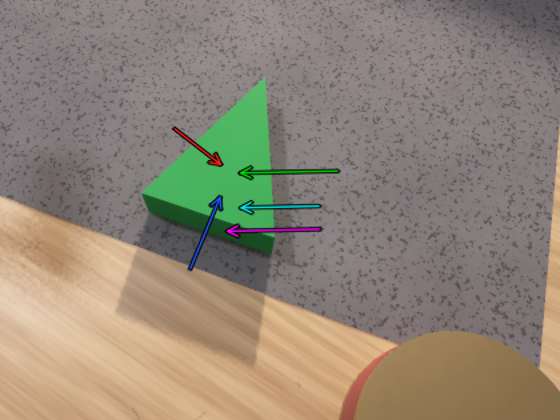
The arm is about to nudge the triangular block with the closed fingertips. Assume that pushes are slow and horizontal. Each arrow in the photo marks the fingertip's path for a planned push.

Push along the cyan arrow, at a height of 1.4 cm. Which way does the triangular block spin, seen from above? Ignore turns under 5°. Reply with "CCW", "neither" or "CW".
CW
